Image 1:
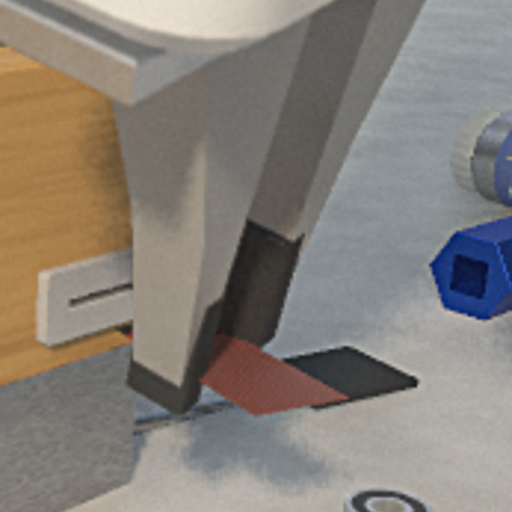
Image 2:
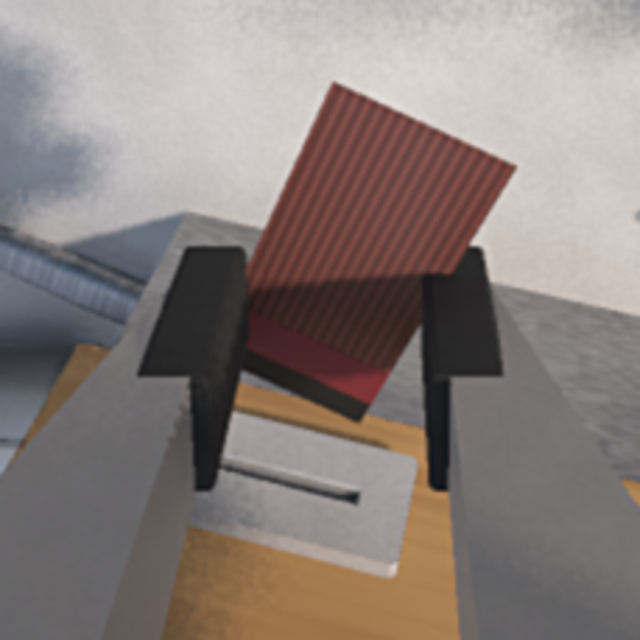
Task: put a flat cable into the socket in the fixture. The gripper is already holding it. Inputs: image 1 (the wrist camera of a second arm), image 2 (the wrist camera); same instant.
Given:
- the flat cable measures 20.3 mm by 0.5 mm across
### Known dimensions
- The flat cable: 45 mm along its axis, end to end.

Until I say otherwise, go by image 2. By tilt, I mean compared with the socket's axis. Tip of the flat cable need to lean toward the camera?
Yes

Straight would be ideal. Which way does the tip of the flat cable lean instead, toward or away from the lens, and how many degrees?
Away from the lens, 2°
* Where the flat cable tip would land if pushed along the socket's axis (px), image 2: (276, 458)
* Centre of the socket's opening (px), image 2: (274, 475)
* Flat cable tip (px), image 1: (158, 322)
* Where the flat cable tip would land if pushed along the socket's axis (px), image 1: (108, 304)
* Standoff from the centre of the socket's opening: 13.6 mm

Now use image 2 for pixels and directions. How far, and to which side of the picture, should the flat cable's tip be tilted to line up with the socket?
15° to the right

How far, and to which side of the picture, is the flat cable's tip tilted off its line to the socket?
15° to the left
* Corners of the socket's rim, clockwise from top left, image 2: (194, 447), (359, 490), (356, 503), (189, 459)
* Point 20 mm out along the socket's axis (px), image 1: (182, 319)

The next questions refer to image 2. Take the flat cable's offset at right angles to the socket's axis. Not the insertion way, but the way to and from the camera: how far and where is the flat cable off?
2.4 mm too far from the camera

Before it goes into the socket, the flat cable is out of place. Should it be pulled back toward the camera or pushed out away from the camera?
Pulled back
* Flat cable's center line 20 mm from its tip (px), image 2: (340, 282)
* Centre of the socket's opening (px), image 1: (107, 293)
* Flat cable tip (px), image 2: (283, 387)
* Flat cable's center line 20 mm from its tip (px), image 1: (218, 357)

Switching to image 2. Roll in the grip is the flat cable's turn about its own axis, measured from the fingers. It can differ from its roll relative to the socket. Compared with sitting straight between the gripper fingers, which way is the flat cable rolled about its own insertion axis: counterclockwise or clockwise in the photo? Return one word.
clockwise

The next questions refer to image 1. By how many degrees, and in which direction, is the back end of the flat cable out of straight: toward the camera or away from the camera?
13°, toward the camera
